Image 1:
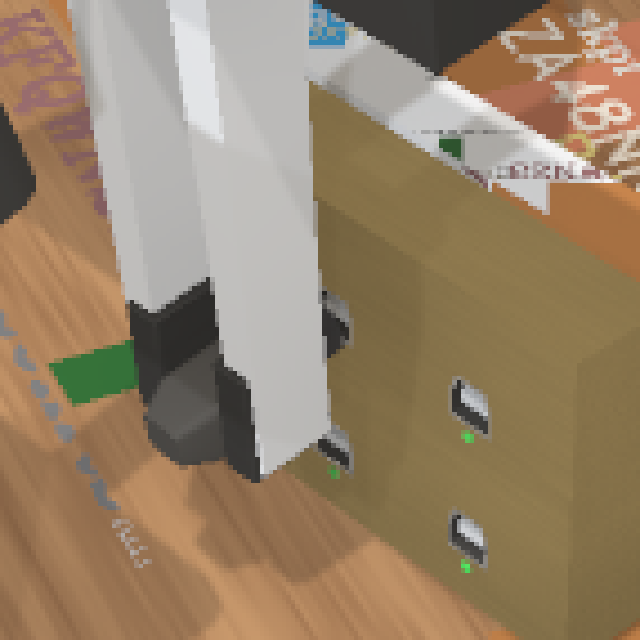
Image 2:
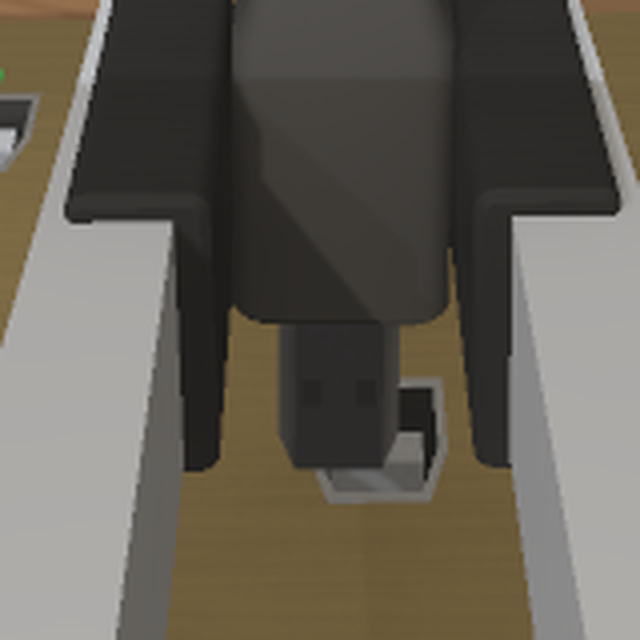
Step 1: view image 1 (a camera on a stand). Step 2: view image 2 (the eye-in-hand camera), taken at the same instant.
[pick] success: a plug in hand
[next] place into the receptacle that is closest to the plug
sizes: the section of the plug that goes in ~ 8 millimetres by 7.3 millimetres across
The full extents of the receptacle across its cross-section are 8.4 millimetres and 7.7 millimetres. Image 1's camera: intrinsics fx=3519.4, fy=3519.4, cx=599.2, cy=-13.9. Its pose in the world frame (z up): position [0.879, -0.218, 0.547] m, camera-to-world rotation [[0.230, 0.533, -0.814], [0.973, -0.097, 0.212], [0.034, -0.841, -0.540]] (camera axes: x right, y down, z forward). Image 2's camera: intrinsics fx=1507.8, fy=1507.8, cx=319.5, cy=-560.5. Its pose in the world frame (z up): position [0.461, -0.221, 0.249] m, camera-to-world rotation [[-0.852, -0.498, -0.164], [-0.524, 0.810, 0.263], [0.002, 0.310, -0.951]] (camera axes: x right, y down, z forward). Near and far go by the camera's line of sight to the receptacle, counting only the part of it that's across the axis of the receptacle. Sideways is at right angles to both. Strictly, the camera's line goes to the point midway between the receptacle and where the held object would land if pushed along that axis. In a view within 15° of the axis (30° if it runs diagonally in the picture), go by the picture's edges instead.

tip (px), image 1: (326, 320)
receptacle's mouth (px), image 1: (333, 314)
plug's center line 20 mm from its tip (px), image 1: (237, 386)
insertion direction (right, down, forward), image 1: [0.70, -0.37, 0.62]
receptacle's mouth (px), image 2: (376, 438)
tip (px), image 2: (337, 428)
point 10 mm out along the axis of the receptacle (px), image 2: (375, 327)
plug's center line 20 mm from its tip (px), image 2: (340, 150)
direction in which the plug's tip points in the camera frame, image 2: [-0.01, 0.99, 0.13]
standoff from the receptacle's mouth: 3.8 mm
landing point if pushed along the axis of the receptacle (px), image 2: (338, 470)
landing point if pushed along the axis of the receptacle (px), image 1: (343, 310)
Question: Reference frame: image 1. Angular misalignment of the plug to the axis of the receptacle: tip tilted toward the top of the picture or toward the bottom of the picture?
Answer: up
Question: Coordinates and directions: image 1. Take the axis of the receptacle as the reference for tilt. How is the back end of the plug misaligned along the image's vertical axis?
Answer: Tilted down
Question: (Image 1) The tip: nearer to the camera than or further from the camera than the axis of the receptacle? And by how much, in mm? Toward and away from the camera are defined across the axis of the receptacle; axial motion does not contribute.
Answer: 3.5 mm nearer
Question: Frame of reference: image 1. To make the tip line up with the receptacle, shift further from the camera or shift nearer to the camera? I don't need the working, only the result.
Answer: further
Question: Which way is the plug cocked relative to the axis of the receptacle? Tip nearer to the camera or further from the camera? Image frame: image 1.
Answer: nearer
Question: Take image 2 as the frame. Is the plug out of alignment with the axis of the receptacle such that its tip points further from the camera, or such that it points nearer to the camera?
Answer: nearer
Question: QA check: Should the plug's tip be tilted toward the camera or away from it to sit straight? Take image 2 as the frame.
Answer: The tip should be tilted 11° away from the camera.
